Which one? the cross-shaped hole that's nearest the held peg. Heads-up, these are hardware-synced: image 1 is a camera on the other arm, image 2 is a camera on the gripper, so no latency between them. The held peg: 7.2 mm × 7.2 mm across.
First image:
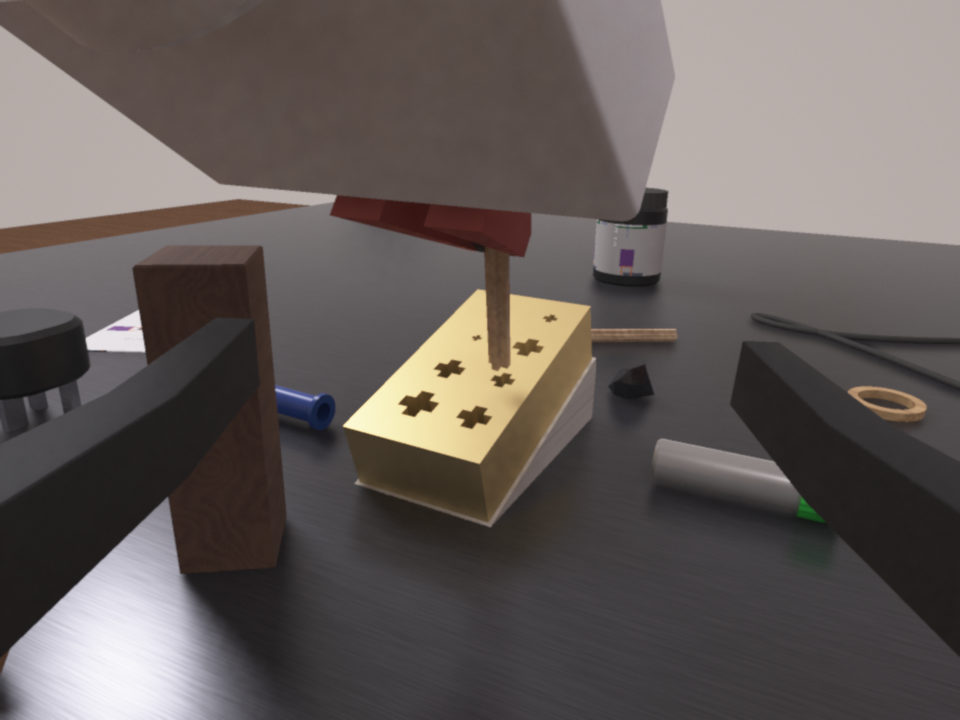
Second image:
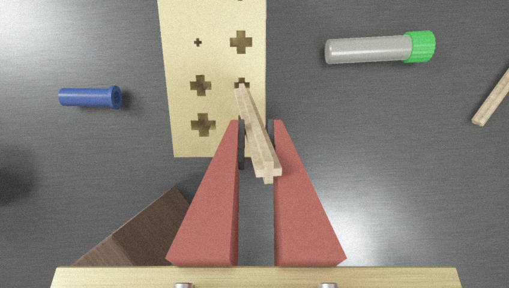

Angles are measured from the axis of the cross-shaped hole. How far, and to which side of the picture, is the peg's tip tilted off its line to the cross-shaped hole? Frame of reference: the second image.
8.1° to the left
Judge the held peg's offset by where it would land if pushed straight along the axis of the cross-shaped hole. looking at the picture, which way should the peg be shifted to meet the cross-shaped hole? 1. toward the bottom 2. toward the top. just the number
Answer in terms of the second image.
2
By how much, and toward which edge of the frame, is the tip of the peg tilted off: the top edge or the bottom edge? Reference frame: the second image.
6.4° toward the top edge
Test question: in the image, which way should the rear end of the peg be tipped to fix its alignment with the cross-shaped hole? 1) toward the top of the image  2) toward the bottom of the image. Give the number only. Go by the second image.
1
